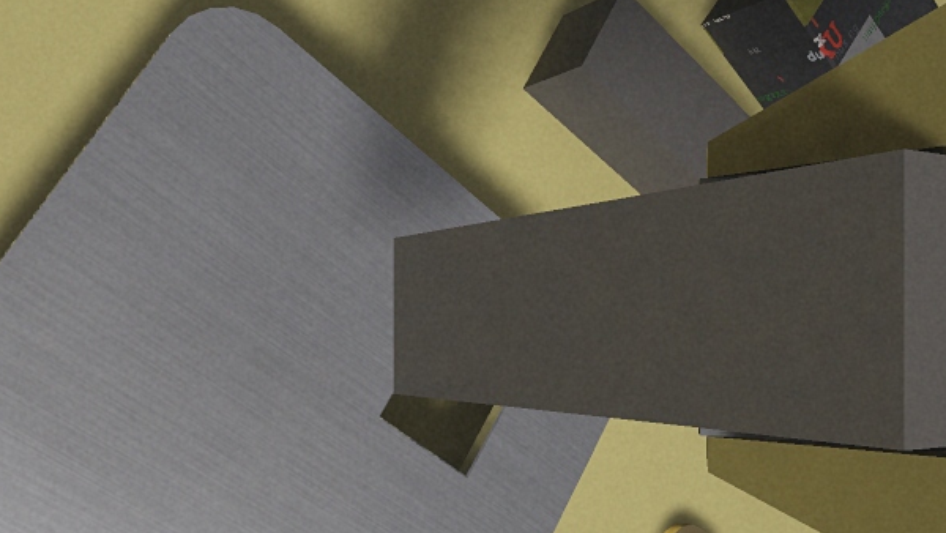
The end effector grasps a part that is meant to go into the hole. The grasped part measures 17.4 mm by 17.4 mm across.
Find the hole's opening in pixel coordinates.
(452,397)
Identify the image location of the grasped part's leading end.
(461,316)
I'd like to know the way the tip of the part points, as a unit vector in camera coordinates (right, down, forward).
[-0.53, 0.00, 0.85]
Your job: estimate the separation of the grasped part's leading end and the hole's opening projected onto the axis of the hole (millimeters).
34 mm
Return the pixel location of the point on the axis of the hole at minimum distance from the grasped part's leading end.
(588,406)
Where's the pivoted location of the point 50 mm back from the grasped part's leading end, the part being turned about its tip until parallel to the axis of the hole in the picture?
(802,295)
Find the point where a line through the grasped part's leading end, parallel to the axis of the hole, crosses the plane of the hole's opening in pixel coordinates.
(340,324)
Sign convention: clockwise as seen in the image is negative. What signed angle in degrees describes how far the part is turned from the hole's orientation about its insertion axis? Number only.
34
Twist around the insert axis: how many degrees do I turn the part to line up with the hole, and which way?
34°, clockwise
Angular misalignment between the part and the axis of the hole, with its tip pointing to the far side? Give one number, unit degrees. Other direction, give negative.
1
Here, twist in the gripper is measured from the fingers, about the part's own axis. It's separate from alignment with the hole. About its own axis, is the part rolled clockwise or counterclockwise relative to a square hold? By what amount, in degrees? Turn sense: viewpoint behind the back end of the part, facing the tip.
0°
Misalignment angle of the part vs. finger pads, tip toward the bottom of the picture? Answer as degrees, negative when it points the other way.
0
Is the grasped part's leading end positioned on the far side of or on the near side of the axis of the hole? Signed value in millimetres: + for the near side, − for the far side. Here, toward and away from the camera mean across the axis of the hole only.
19
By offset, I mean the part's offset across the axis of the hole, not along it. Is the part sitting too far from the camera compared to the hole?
No
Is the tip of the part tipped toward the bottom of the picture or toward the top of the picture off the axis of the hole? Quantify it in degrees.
up, 1°
